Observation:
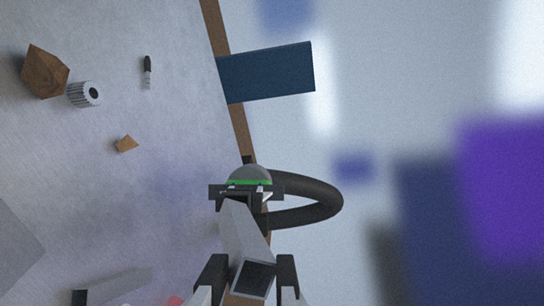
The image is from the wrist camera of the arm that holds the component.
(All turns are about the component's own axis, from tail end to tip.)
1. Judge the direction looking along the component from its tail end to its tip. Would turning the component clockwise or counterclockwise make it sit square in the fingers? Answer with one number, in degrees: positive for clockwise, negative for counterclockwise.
-21
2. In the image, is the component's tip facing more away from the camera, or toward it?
away
